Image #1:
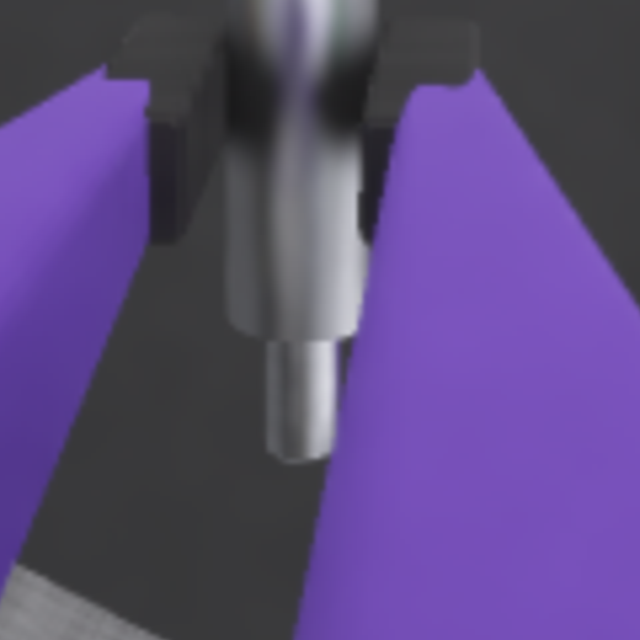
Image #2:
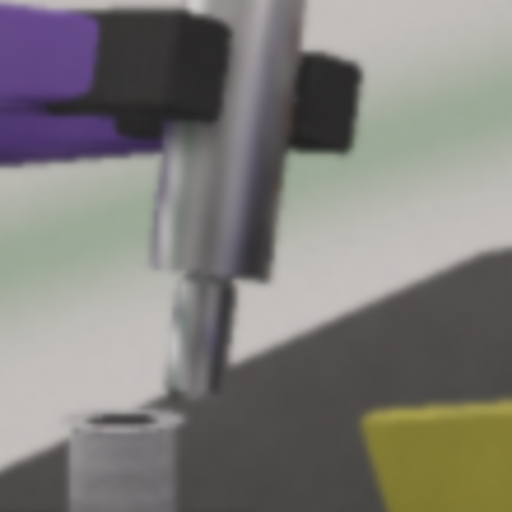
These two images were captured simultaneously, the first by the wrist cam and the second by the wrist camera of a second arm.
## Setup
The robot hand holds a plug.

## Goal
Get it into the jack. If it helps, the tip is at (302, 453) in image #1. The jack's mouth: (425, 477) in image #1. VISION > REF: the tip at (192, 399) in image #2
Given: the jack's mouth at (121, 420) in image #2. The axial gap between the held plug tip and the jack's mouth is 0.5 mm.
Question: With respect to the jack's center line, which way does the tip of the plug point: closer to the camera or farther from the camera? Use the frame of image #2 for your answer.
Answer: closer

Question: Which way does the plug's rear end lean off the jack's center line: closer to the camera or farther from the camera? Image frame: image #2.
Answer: farther

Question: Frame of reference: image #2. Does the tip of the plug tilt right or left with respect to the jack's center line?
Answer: left

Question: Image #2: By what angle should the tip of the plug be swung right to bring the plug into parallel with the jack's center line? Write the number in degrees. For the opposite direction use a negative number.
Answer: 8

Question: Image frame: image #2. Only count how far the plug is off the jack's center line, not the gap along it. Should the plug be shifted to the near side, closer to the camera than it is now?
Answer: Yes

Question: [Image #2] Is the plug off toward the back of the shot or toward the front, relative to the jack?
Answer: Toward the back

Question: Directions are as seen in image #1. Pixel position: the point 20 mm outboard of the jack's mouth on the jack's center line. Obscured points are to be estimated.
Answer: (476, 227)

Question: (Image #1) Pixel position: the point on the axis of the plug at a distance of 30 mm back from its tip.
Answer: (303, 61)

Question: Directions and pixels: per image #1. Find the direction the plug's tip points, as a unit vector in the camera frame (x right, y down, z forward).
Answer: [-0.02, 0.99, 0.17]

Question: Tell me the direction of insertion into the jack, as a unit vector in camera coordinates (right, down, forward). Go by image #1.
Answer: [-0.19, 0.96, 0.18]

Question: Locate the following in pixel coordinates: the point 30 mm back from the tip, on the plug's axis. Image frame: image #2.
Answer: (236, 61)

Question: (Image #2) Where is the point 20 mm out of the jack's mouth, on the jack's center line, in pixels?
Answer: (119, 181)

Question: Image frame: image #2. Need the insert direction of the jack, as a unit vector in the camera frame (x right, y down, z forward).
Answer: [-0.01, 0.99, 0.13]

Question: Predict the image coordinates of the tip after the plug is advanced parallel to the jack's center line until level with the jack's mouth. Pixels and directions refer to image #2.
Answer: (192, 405)

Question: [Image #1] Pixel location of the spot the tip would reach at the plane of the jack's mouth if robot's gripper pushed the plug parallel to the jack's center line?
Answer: (301, 459)
